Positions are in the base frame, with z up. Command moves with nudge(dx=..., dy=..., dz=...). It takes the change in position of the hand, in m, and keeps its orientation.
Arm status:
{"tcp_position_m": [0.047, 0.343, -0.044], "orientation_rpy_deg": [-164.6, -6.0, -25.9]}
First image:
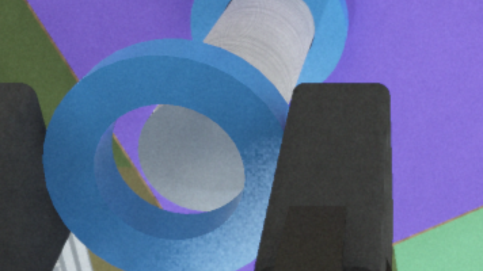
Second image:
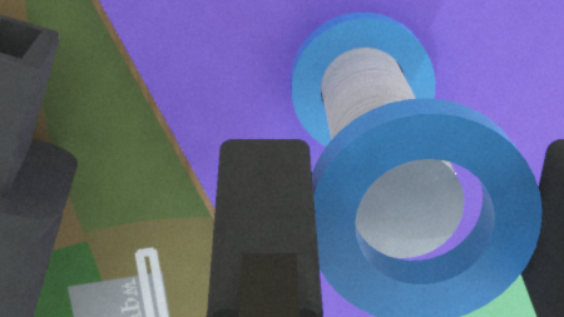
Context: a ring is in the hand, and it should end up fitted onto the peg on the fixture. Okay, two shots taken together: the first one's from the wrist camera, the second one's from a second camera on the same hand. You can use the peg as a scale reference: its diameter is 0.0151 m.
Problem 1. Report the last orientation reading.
[-164.6, -6.0, -25.9]
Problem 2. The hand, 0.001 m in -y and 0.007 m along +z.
nudge(dx=0.000, dy=-0.001, dz=0.007)
